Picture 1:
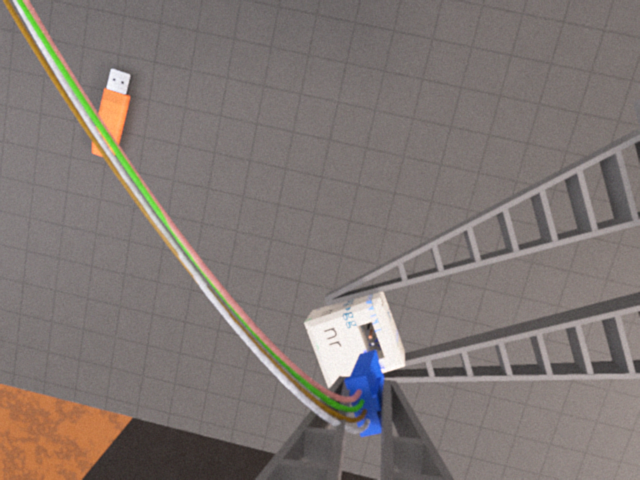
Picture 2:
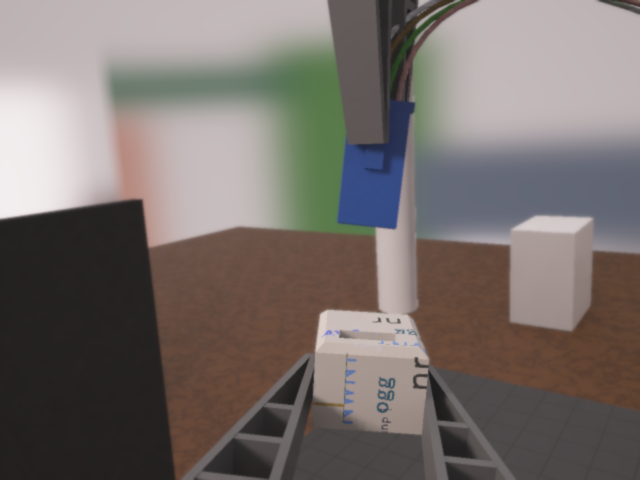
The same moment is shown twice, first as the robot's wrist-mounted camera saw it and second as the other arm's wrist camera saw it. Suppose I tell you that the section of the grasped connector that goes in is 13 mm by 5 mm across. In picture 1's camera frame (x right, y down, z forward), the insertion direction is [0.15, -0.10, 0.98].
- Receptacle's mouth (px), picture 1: (371, 341)
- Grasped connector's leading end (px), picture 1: (373, 372)
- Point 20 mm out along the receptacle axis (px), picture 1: (367, 360)
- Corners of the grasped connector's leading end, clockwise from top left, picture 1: (359, 353), (375, 349), (388, 391), (371, 395)
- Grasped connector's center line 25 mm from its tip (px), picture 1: (364, 403)
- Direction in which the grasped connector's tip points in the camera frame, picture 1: [0.20, -0.07, 0.98]
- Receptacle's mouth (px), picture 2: (367, 335)
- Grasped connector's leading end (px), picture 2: (366, 225)
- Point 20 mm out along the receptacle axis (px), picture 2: (373, 251)
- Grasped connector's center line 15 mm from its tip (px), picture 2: (374, 157)
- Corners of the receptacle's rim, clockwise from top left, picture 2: (339, 330), (395, 333), (397, 341), (339, 337)
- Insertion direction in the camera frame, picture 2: [-0.05, 0.98, 0.18]
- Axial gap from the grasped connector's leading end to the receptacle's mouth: 26.2 mm
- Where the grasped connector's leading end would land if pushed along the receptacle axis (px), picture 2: (359, 337)
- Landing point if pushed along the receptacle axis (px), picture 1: (377, 346)
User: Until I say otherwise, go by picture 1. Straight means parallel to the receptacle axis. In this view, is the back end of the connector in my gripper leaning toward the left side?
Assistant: Yes
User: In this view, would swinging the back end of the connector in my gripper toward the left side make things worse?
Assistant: Yes
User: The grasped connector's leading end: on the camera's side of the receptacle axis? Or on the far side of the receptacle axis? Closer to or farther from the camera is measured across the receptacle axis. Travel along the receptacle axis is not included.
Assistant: Far side
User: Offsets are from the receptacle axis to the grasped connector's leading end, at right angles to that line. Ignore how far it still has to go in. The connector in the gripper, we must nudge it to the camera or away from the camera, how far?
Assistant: To the camera, 1.0 mm.
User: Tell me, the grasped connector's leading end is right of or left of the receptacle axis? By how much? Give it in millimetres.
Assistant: Right, 2.3 mm
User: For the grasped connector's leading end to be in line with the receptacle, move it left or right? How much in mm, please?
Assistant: Left, 2.3 mm
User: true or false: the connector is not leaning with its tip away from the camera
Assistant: false
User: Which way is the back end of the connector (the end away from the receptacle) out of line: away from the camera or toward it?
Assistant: Toward it
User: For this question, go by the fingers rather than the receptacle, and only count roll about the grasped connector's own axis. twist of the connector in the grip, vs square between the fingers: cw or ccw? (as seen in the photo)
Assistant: ccw
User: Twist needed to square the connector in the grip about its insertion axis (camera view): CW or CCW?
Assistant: CW
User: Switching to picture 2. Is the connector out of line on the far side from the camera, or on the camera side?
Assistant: On the camera side, 1.6 mm.
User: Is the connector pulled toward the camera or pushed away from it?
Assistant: pulled
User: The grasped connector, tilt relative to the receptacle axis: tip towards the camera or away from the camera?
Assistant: Towards
